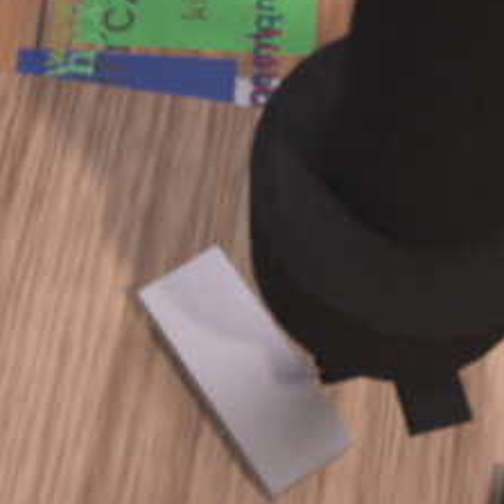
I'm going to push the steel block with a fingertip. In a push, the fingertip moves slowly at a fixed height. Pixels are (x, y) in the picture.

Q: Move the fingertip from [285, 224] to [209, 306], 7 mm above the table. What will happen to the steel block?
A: It slides, and turns counterclockwise by about 20° (seen from above).
